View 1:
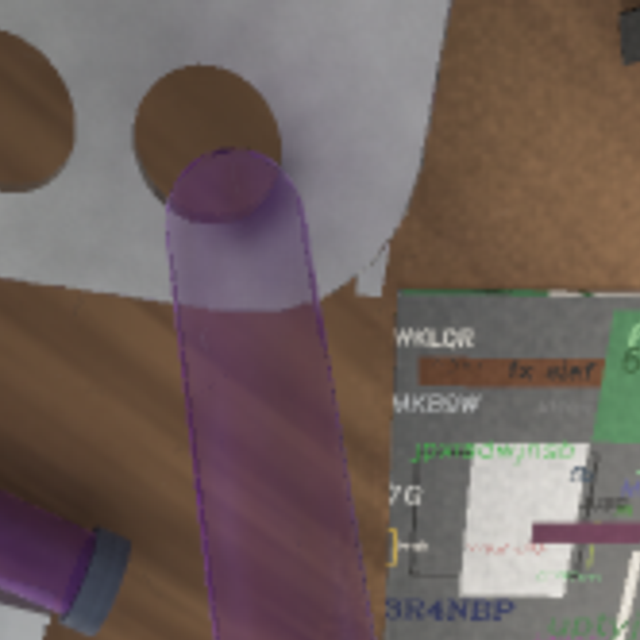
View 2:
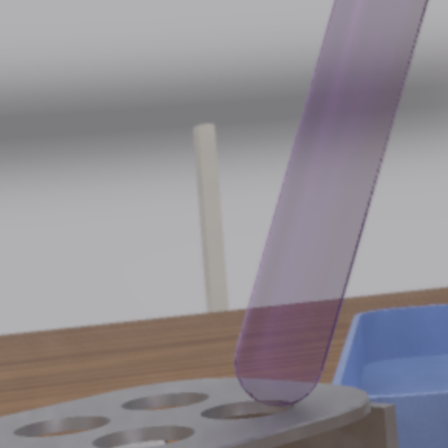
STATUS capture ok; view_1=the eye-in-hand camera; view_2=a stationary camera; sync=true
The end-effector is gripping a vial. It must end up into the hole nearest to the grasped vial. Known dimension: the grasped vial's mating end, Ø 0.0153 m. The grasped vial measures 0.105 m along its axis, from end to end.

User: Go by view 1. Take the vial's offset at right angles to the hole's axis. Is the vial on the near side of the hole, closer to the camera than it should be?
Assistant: No

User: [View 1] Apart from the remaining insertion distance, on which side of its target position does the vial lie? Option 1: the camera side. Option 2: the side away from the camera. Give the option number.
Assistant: 2

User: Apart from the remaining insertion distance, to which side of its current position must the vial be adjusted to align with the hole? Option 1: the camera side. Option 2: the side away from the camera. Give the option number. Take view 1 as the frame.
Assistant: 1

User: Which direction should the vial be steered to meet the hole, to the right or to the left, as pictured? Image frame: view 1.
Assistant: It should be steered to the left.

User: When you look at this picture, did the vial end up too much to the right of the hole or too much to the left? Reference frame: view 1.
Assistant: right

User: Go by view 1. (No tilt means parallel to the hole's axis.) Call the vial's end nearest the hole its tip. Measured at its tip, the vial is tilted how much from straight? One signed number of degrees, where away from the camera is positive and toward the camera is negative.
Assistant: -17°

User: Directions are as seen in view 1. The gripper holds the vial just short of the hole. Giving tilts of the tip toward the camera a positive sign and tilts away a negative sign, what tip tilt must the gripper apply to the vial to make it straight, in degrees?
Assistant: -17°

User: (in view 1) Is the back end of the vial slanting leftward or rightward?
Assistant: It slants rightward.

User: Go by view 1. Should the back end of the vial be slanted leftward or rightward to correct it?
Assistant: It should be slanted leftward.

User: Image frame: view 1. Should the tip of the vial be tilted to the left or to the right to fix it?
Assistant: The tip should be tilted to the right.
